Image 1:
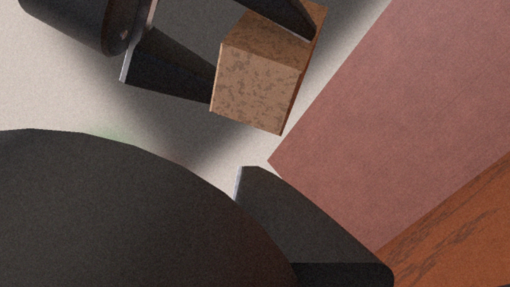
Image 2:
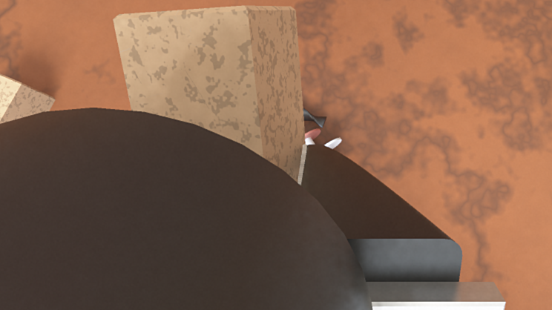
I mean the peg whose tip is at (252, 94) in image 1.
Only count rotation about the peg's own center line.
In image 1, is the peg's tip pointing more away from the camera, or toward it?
toward
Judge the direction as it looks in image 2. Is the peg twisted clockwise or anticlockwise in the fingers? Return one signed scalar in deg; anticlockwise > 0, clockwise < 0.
-13.8
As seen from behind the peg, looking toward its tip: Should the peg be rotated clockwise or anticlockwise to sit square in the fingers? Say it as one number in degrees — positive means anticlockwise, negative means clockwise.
13.8
